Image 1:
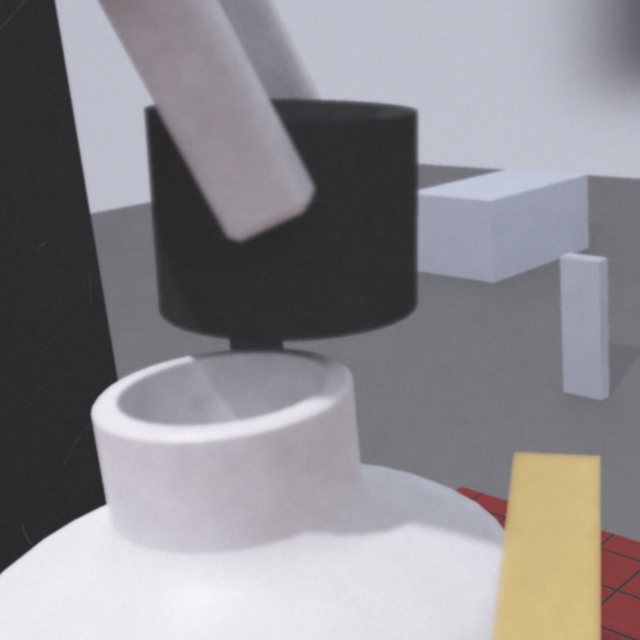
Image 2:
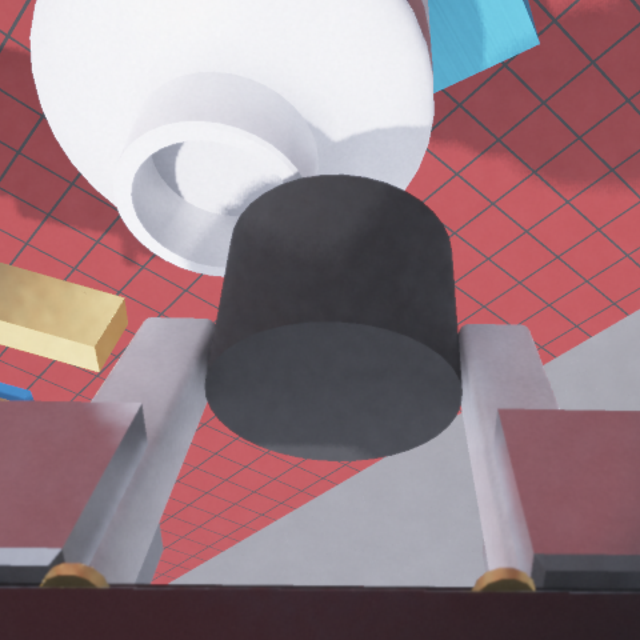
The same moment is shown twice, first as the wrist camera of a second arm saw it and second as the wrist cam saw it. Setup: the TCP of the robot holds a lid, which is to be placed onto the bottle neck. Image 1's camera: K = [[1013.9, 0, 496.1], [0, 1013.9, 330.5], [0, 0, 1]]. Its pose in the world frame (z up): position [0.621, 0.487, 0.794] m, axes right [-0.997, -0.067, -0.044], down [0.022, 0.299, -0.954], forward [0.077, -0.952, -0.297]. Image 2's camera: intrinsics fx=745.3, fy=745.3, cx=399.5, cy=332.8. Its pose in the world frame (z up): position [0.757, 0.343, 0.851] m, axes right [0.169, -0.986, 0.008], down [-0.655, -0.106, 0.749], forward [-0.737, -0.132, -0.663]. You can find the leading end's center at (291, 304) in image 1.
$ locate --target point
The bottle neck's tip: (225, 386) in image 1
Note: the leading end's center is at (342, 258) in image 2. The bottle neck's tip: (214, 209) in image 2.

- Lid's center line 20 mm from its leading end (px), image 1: (286, 176)
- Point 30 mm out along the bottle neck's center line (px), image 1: (196, 165)
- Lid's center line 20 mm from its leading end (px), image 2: (337, 348)
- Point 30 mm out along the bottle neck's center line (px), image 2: (182, 337)
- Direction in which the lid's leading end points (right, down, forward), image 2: [-0.01, -0.79, 0.61]
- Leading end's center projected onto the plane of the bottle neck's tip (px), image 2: (343, 240)
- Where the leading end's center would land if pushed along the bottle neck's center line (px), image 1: (294, 334)
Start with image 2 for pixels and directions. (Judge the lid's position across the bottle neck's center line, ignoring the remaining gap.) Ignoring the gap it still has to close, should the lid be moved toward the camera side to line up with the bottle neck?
Yes
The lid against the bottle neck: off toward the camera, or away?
away
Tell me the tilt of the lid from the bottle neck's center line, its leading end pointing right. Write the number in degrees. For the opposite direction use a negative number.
-1
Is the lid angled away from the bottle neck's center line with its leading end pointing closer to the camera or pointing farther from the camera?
Closer
